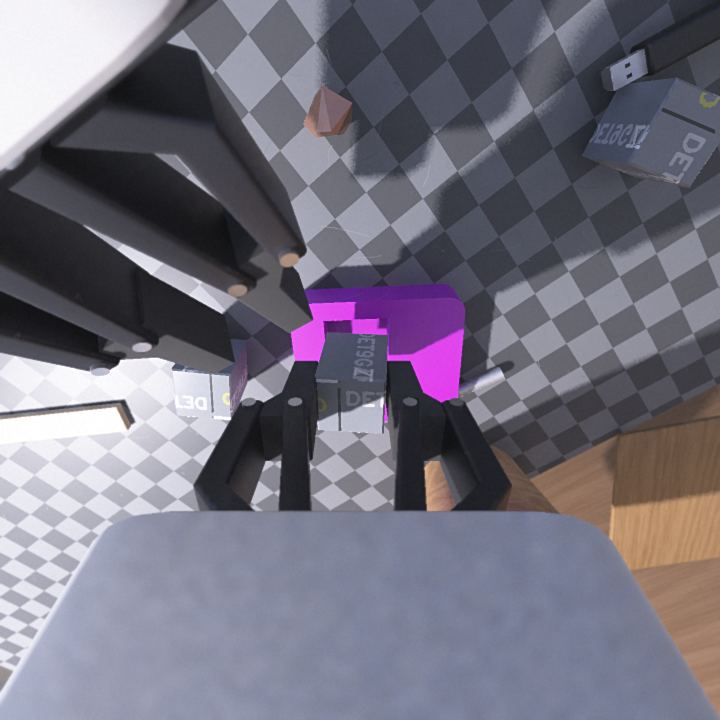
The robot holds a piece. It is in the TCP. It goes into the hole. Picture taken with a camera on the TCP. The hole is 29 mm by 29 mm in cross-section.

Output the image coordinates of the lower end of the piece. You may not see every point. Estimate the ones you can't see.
(357, 358)
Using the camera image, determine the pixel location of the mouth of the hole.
(357, 348)
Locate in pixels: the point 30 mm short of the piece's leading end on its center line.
(351, 400)
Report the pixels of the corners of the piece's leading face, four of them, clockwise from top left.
(329, 332), (386, 335), (384, 382), (330, 379)
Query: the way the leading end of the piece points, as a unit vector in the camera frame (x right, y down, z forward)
[0.09, -0.54, 0.84]
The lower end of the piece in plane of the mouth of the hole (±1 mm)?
No
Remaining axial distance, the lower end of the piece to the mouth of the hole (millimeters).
12.4 mm
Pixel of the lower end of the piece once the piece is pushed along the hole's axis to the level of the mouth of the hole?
(357, 345)
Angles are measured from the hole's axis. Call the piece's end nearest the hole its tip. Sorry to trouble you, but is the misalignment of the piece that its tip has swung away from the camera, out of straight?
No
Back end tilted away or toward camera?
away
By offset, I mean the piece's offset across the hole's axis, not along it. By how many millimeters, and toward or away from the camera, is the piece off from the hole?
1.7 mm toward the camera.
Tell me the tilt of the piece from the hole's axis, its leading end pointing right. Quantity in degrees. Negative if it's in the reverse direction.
5
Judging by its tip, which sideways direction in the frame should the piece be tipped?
Left
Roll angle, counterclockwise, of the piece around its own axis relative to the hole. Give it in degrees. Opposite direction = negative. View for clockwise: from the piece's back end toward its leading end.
-3
